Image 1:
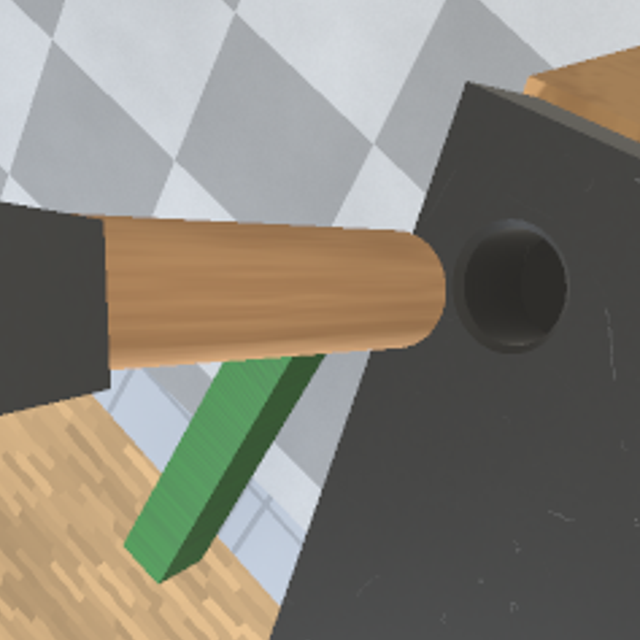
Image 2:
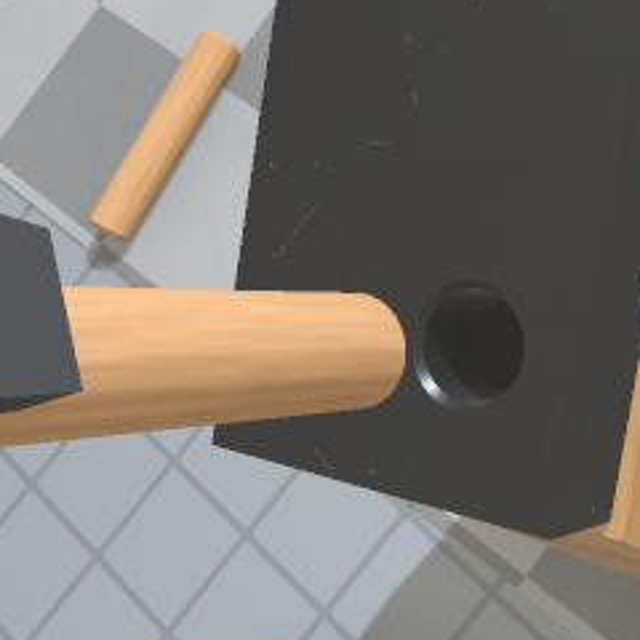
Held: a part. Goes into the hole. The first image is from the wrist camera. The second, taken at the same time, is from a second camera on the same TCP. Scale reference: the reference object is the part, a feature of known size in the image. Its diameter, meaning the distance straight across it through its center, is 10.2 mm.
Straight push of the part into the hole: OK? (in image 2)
Yes. It's lined up and straight, so slide it straight in.
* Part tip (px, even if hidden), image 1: (403, 289)
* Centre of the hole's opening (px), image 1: (510, 286)
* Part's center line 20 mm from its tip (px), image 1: (242, 291)
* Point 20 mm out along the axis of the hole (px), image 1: (388, 289)
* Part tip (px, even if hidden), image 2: (363, 350)
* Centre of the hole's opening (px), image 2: (468, 347)
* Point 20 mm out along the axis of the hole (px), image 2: (348, 351)
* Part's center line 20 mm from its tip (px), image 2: (205, 357)
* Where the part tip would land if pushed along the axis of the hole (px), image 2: (468, 347)
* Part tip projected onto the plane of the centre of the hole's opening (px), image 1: (510, 286)
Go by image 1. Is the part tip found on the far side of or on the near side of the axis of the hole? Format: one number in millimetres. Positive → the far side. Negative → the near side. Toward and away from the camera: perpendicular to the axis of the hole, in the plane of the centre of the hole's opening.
0.0
